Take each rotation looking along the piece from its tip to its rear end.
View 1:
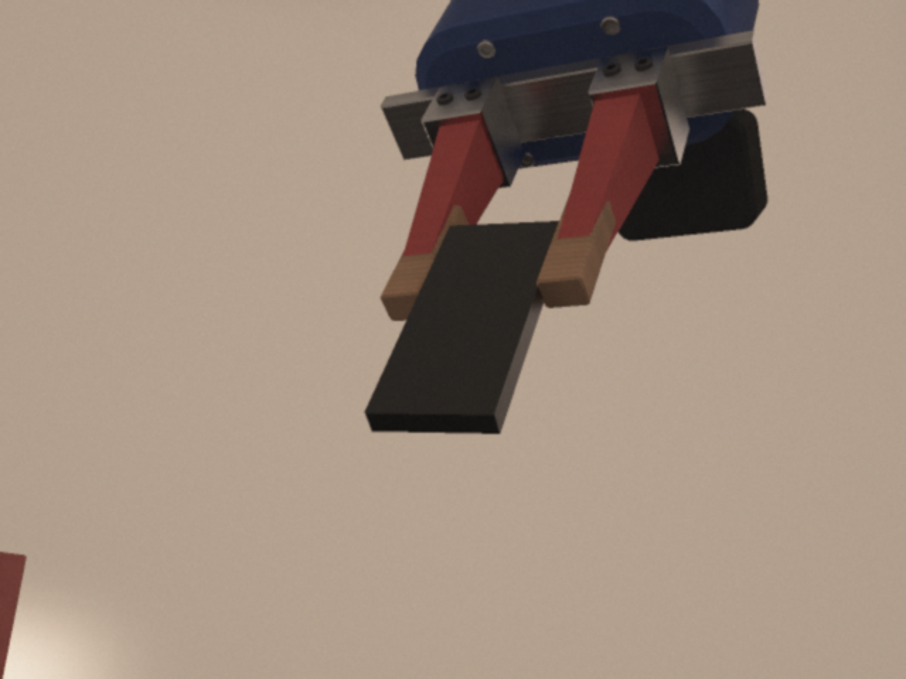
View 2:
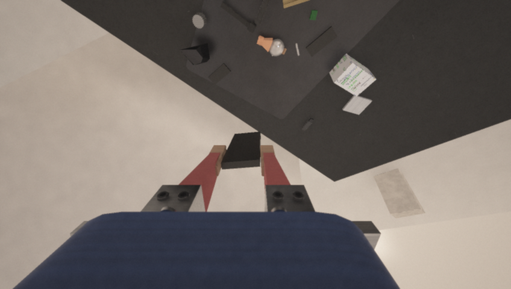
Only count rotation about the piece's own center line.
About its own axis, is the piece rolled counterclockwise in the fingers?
No
